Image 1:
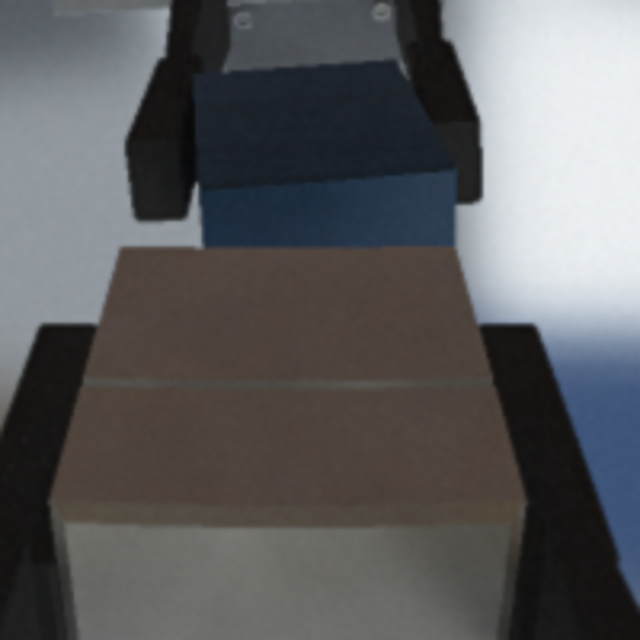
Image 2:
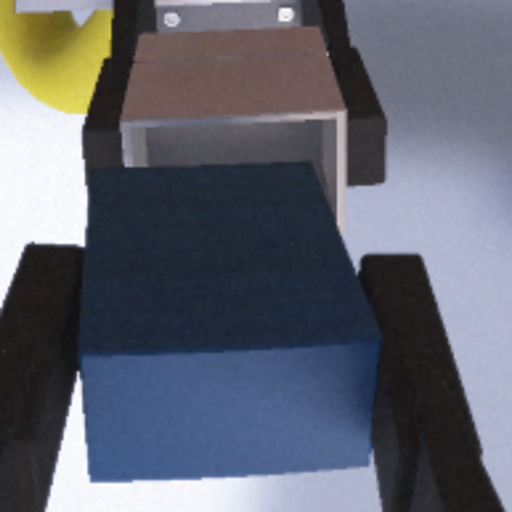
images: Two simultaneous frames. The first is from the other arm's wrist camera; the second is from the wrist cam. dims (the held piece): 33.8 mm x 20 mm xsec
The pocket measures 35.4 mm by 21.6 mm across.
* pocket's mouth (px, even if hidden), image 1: (288, 338)
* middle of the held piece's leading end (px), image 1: (331, 247)
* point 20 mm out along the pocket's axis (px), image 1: (288, 263)
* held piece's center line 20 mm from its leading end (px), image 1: (315, 188)
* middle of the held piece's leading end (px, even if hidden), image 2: (201, 221)
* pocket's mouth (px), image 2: (235, 180)
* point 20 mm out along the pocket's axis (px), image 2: (238, 235)
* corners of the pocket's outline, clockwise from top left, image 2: (129, 127), (336, 118), (337, 229), (139, 237)
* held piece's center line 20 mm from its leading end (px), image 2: (211, 288)
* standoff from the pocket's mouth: 19.5 mm
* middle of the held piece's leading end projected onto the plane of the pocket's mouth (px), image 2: (202, 168)
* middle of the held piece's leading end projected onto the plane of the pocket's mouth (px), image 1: (336, 320)

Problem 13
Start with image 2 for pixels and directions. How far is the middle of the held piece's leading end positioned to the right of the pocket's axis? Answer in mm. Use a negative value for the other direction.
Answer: -5.8

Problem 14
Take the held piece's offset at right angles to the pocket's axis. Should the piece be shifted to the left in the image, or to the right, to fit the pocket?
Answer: It should be shifted to the right.

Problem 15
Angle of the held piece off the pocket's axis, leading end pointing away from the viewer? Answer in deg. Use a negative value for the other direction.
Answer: 0

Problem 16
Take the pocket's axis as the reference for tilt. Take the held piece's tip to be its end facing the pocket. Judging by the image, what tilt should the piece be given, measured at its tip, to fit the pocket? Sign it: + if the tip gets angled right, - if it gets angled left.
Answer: 5°

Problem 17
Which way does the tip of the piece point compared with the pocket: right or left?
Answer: Left

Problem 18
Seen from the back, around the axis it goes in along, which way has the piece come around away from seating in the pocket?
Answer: Clockwise

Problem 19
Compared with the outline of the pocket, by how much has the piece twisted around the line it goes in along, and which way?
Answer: Clockwise, 3°.

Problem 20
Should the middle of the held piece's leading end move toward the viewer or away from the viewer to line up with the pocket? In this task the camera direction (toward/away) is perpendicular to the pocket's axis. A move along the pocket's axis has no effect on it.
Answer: away

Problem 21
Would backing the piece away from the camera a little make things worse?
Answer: No

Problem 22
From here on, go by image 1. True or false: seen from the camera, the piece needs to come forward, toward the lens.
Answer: False
